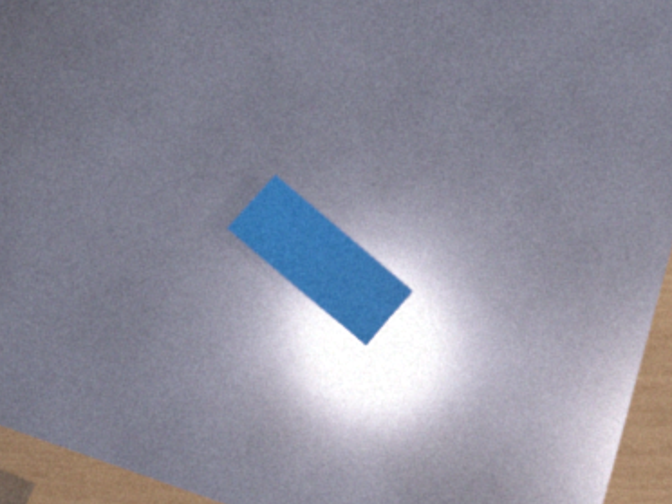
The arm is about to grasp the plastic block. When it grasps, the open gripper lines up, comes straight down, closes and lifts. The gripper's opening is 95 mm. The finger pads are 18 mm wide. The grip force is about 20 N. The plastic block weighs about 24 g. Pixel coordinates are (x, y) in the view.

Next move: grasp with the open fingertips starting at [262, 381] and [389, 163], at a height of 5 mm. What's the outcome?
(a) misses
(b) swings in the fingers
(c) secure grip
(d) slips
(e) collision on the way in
c
